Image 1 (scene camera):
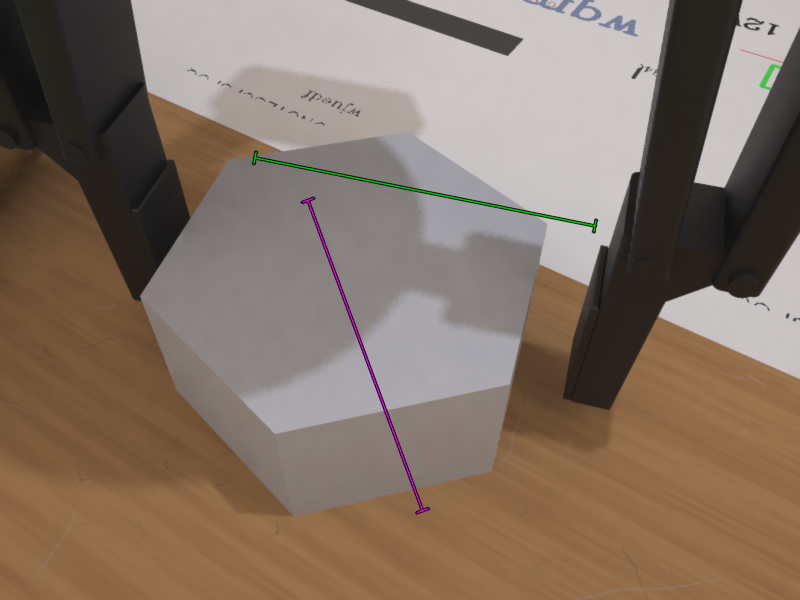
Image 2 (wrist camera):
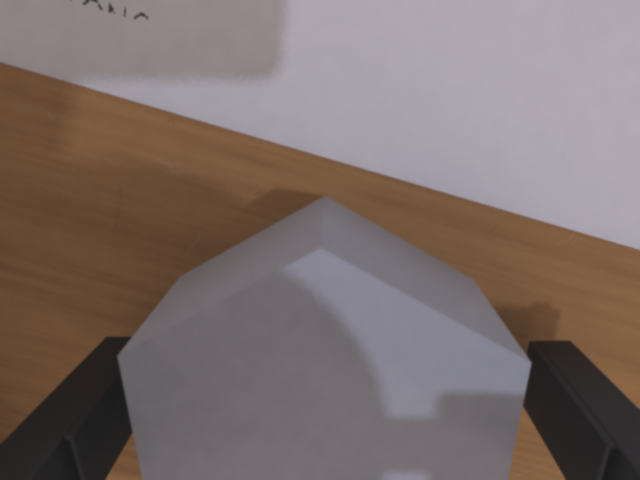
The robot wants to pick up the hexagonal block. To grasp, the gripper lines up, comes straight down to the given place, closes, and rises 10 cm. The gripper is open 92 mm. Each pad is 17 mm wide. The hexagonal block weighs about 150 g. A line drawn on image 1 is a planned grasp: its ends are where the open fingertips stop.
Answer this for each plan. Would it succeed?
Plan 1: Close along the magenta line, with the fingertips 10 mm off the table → Yes.
